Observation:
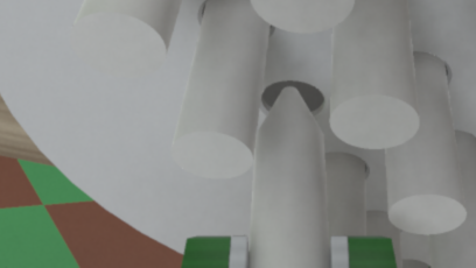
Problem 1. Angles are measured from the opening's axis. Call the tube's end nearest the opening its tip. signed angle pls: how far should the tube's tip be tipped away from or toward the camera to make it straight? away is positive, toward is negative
-3°

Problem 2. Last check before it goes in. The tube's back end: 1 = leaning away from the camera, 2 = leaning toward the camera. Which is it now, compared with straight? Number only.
2

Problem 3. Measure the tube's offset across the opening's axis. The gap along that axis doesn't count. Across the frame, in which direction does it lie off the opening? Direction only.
left

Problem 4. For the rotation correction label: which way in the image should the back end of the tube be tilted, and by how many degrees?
Left, 4°

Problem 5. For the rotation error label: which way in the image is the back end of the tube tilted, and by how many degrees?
Right, 4°

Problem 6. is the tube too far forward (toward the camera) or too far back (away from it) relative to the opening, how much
too far forward, 8.0 mm
